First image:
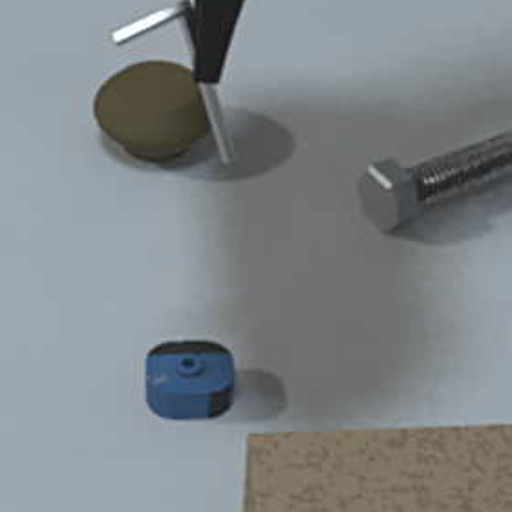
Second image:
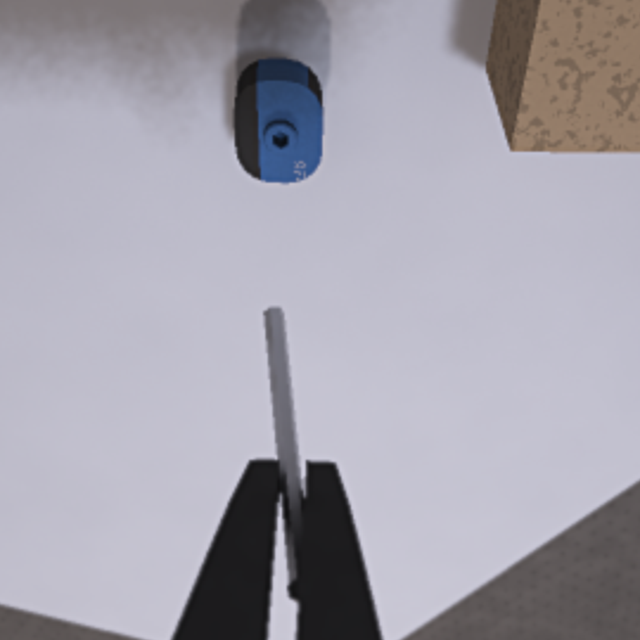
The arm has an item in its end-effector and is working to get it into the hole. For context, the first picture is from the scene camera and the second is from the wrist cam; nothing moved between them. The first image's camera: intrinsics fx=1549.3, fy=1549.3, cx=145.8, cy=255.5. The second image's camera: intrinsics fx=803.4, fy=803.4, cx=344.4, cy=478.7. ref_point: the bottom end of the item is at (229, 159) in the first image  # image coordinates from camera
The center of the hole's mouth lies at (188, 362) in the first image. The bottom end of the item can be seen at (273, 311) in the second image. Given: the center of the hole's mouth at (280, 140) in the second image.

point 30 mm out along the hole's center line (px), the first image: (191, 275)
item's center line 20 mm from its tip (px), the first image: (210, 95)
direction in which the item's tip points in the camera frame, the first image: [0.25, 0.65, 0.72]
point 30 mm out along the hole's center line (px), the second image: (277, 222)
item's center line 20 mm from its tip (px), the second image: (285, 425)
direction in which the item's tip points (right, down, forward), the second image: [-0.12, -0.91, 0.39]
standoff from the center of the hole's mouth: 66 mm
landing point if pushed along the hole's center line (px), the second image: (280, 102)
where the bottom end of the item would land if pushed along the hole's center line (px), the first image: (220, 362)
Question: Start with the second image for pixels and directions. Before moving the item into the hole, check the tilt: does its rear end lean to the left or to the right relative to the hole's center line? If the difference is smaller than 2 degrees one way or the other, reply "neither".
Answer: right
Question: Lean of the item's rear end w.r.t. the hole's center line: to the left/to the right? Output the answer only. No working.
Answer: right
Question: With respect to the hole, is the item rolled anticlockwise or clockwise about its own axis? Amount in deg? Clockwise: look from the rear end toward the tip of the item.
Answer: Hard to tell from this view: somewhere between 9 degrees clockwise and 28 degrees anticlockwise. A closer look or another angle would help.
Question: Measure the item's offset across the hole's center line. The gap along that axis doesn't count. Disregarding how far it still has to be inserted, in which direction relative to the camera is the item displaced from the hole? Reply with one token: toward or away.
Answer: toward
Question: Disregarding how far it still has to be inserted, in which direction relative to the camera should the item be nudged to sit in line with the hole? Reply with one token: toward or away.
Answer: away
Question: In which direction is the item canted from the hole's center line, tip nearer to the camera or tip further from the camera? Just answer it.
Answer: nearer
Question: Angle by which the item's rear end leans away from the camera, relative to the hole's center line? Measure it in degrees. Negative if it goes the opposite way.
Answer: 15
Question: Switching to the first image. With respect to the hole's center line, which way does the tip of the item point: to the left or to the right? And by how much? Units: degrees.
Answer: 14 degrees right
